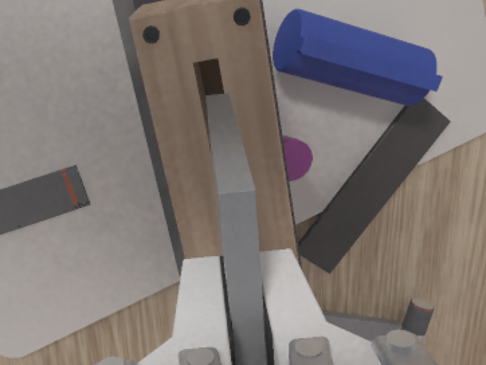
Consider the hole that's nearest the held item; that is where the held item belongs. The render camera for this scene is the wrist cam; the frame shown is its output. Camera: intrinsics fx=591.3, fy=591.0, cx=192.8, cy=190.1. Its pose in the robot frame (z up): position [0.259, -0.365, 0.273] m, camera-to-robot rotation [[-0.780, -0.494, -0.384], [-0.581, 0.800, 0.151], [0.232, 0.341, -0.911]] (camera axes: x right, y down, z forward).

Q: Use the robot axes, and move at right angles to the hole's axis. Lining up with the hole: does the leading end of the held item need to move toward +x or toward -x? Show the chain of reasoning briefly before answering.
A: Move to the right ≈ 0.0 mm, along [-0.74, -0.62, 0.27]
Move further from the camera ≈ -7.0 mm, along [-0.65, 0.76, -0.04]
x: 0.0 × -0.74 + -7.0 × -0.65 = 4.6 mm
So: +x

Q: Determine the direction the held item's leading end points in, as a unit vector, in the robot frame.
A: [-0.14, -0.17, -0.97]

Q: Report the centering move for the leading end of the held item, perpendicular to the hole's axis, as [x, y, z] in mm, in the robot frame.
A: [4.6, -5.3, 0.3]

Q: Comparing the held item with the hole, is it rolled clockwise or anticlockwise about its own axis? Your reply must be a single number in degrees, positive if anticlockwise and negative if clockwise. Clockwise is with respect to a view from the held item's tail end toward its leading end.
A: -5

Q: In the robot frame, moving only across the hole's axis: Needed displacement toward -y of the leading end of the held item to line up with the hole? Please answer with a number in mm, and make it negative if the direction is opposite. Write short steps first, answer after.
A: Move to the right ≈ 0.0 mm, along [-0.74, -0.62, 0.27]
Move further from the camera ≈ -7.0 mm, along [-0.65, 0.76, -0.04]
y: 0.0 × -0.62 + -7.0 × 0.76 = -5.3 mm
So: 5.3

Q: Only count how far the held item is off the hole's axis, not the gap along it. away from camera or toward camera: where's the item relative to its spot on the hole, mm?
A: away from camera, 7.0 mm

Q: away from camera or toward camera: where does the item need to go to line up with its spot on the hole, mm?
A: toward camera, 7.0 mm

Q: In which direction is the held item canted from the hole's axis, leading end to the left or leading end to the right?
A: Left

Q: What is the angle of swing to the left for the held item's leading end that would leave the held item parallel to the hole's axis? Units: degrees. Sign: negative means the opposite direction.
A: -3

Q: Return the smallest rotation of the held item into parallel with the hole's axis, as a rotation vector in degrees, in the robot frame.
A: [-2, 2, 0]
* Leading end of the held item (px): (226, 199)
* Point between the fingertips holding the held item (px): (240, 289)
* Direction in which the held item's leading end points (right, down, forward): [-0.01, -0.40, 0.92]
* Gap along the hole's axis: 10.9 mm
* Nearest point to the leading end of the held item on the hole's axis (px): (225, 177)
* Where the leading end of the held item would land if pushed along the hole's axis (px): (226, 184)
